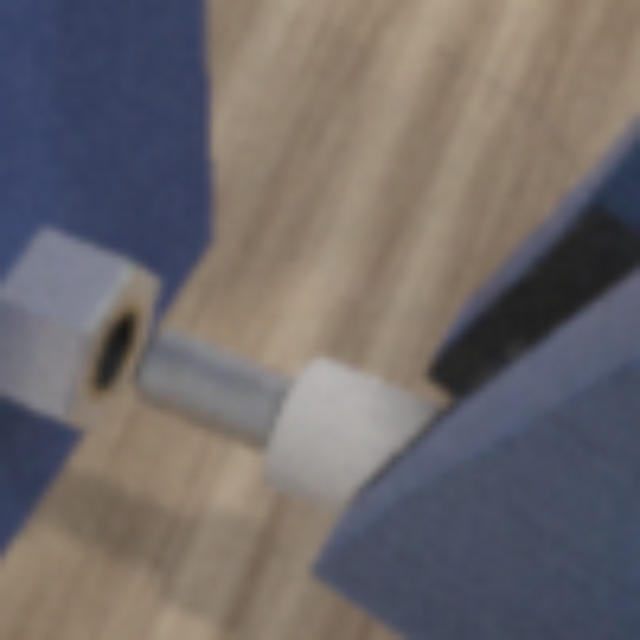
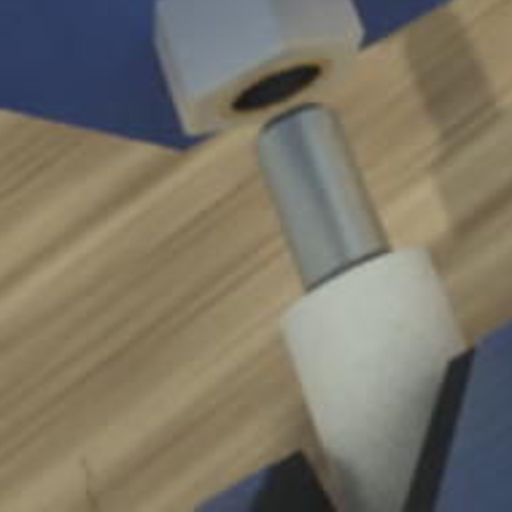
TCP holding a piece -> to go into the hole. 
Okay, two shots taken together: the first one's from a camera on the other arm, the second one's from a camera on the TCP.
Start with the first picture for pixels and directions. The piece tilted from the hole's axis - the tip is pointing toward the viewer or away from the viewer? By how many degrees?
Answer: 0°
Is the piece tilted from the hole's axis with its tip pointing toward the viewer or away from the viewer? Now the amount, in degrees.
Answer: 0°
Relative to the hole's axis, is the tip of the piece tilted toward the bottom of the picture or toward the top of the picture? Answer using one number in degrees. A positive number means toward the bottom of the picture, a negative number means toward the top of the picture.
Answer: 0
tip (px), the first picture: [146, 360]
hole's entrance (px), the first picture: [115, 350]
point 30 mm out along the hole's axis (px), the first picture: [533, 524]
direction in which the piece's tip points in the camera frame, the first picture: [-0.88, -0.34, 0.33]
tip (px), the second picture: [291, 117]
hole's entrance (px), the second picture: [277, 87]
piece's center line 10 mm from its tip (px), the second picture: [348, 269]
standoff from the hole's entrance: 2 mm
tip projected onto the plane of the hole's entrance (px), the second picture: [279, 86]
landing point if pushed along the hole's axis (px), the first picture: [116, 348]
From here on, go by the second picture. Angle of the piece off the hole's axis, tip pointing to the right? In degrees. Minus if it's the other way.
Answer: 0
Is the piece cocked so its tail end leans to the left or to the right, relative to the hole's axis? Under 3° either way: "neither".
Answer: neither
